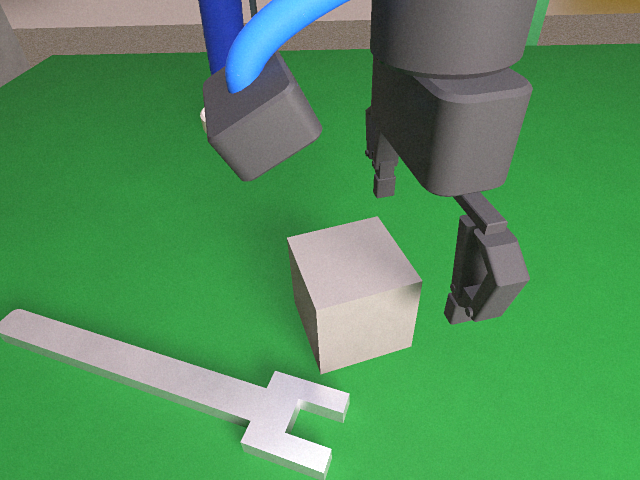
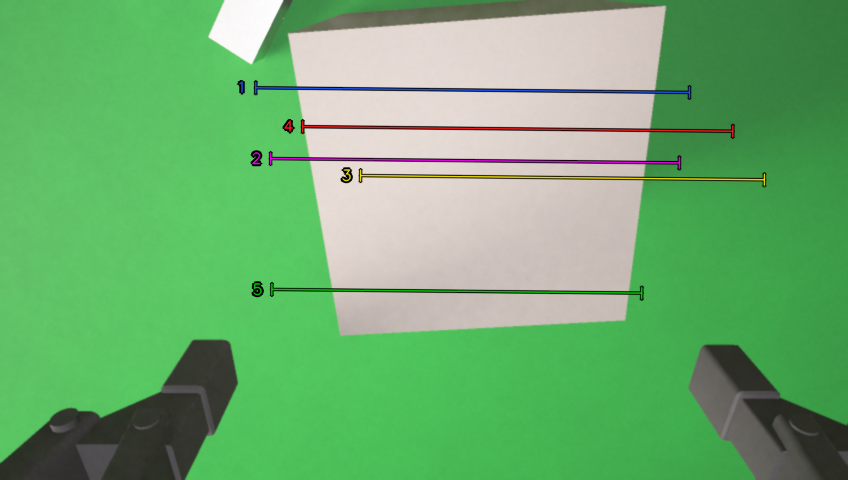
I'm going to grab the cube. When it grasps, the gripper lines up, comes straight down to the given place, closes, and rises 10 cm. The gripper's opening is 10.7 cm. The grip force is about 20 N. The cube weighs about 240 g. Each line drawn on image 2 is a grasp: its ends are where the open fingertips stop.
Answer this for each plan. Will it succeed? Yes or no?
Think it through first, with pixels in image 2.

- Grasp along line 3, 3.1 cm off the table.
Open fingertips: [360, 175] and [764, 179]
Way in: a finger hits the cube at [337, 256].
Answer: No
